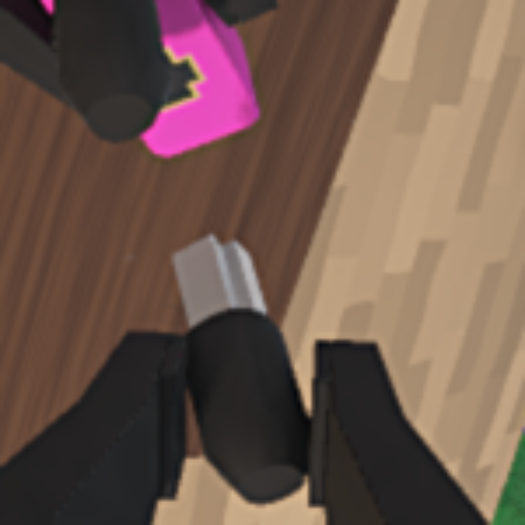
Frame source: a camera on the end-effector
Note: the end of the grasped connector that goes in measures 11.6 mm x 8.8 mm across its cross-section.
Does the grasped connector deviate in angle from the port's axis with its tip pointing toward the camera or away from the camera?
Away
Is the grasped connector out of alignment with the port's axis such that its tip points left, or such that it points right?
Left
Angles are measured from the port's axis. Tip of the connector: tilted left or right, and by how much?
Left by 3°
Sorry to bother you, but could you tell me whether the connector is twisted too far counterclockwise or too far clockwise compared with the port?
Counterclockwise
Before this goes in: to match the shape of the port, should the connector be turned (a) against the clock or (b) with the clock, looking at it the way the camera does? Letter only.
b
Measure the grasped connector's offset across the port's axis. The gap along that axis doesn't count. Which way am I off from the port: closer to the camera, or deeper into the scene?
Deeper into the scene.
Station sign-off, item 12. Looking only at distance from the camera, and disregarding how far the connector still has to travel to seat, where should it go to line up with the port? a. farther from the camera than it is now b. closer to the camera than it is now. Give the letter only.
b
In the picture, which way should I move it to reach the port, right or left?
left
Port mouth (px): (160, 81)
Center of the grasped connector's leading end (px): (210, 263)
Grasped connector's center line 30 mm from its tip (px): (254, 426)
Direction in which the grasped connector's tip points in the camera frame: [-0.26, -0.82, 0.51]
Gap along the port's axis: 30.8 mm
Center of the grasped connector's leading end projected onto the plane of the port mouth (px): (180, 112)
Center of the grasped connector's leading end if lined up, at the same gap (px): (188, 235)
